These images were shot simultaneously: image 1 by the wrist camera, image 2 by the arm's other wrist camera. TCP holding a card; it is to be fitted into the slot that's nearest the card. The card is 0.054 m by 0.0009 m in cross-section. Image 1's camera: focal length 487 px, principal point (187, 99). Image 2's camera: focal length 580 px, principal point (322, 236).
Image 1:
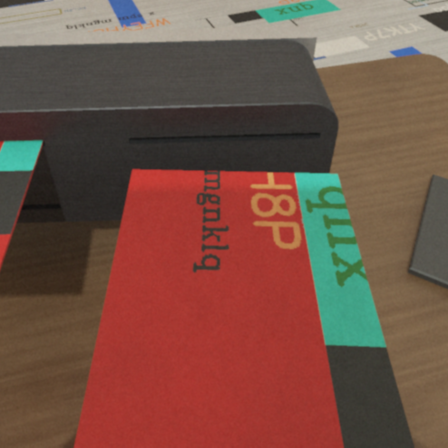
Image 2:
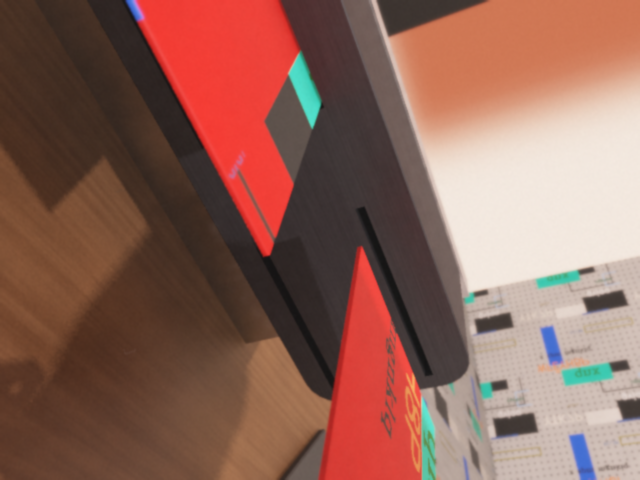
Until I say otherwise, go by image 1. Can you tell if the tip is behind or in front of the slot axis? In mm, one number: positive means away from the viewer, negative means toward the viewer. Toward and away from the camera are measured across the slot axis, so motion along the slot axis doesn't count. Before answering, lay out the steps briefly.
Image 1: tip at (233, 172), slot at (224, 138)
Image 2: tip at (399, 344), slot at (397, 299)
Let g be the gap along the axis, d the offset away from image 1's camera, and s the offset to the right in image 1
s ≈ 1.3 mm
In image 1 it looks 9.2 mm out along the axis: 0.65 g + 0.76 d - 0.01 s = 9.2
In image 2 it looks 0.6 mm across the axis (right is positive): -0.9 d + 0.44 s = 0.6
Solving: g = 14.2 mm, d = 0.0 mm
Answer: 0.0
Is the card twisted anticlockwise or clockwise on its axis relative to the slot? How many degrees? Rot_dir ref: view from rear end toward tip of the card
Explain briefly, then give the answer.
Across its tip, its midline runs from (137, 170) to (331, 174)
Matched to the slot, that would run from (137, 170) to (331, 174)
So it's rolled about 0°
Answer: 0°
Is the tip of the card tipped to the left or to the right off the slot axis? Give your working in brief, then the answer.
Tip at (233, 172)
50 mm back along its center line: (240, 365)
If it were straight, that would be at (259, 366)
The difference has a component of 19.0 px to the left
At about 5.52 px/mm, that's 19.0 / 5.52 = 3.4 mm
Its rear end leans asin(3.4 / 50) = 4° that way, so its tip points to the right
Answer: right
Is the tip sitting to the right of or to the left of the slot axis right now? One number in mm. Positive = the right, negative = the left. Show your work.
Tip at (233, 172), slot at (224, 138)
Gap along the axis ≈ 14.2 mm
Pushed straight in, it lands at (229, 137)
Its miss has a component of 4.5 px to the right
Scale that way ≈ 3.47 px/mm
Offset = 4.5 / 3.47 = 1.3 mm
Answer: 1.3
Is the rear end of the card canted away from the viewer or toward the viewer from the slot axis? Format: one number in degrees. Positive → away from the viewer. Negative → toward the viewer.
-1
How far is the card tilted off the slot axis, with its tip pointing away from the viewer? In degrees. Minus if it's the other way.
1
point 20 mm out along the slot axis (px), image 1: (230, 189)
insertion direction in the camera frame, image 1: [-0.02, -0.58, 0.81]
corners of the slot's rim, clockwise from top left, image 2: (355, 209), (364, 206), (433, 374), (424, 376)
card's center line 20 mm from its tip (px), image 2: (396, 410)
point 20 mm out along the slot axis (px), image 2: (396, 359)
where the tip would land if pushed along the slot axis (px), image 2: (400, 303)
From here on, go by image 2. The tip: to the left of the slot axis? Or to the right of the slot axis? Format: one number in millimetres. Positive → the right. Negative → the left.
0.6
